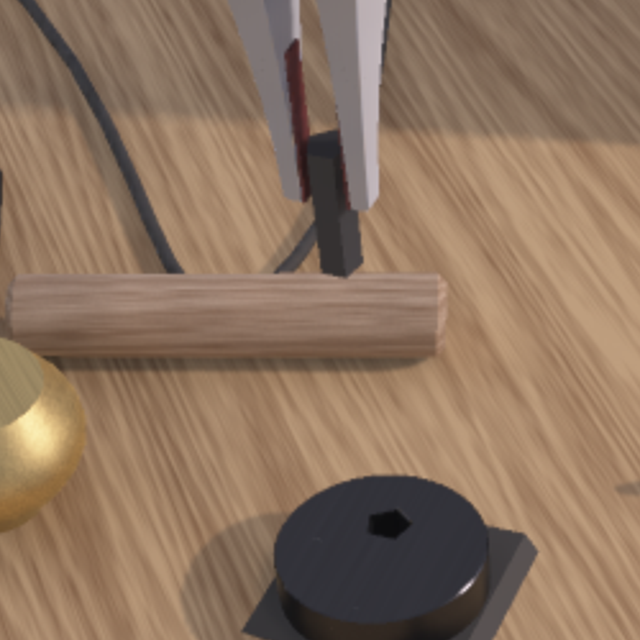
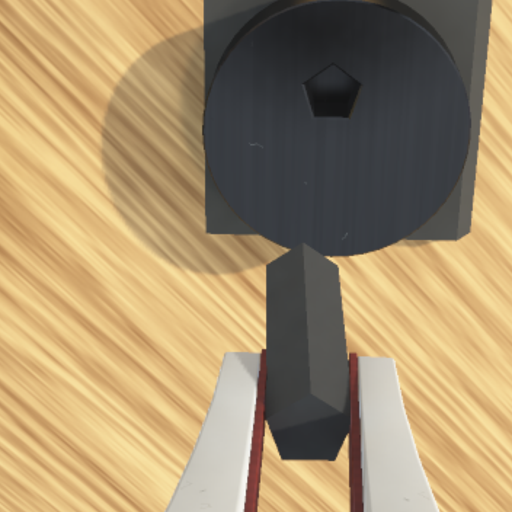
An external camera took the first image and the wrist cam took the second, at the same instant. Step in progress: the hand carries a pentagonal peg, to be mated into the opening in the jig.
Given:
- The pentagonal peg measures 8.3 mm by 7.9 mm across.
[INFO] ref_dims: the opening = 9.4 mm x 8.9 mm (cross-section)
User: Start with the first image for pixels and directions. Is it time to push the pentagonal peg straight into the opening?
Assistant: No. Tilt the pentagonal peg's rear end 6 degrees farther from the camera, pivoting on its tip. Shift the pentagonal peg 4.1 mm right. Then push it straight in.
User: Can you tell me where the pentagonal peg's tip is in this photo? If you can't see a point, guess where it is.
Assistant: (340, 263)
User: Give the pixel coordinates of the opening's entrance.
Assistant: (388, 523)
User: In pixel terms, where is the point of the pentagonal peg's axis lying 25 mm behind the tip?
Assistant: (329, 162)
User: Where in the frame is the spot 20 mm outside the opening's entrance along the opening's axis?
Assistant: (381, 452)
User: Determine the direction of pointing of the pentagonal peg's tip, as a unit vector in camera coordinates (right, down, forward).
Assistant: [0.18, 0.61, 0.78]
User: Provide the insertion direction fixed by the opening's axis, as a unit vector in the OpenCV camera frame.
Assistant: [0.17, 0.69, 0.70]
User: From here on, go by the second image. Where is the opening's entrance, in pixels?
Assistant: (332, 94)
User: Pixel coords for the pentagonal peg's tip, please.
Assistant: (301, 275)
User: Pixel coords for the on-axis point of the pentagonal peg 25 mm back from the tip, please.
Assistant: (308, 403)
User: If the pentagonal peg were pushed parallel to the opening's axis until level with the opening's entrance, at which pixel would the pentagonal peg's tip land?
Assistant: (310, 106)
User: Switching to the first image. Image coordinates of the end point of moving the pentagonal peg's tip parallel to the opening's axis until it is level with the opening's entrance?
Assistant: (369, 526)
